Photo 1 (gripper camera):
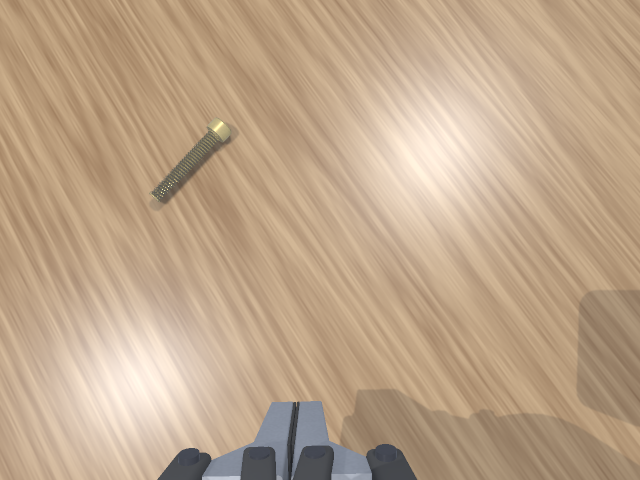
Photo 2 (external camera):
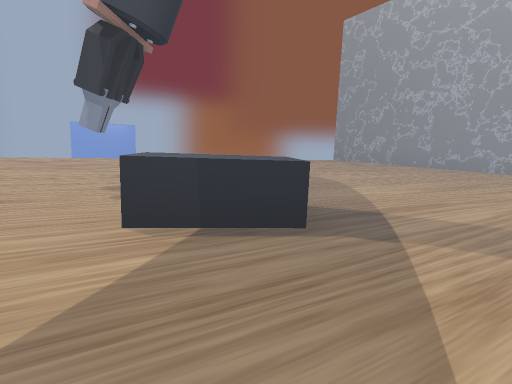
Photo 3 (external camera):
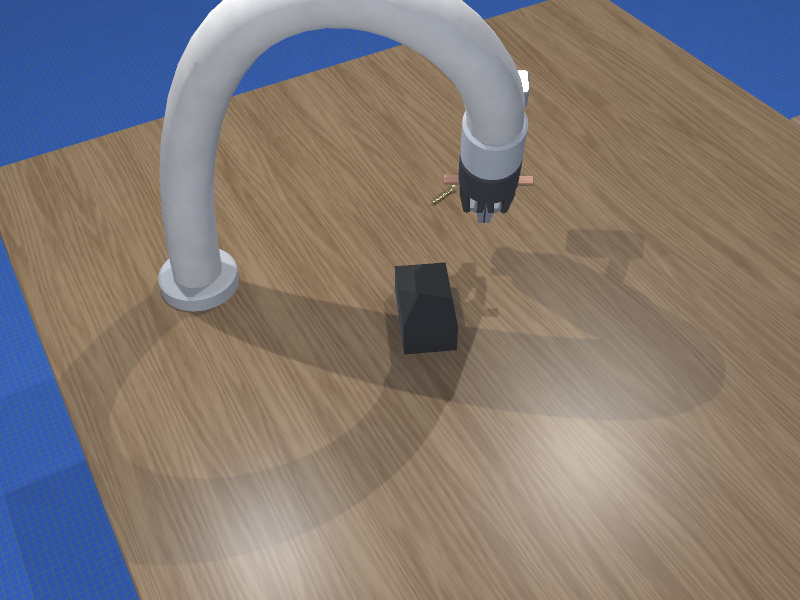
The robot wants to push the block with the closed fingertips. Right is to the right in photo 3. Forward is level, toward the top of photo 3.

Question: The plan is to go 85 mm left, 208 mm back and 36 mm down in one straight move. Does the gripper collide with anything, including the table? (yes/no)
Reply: yes
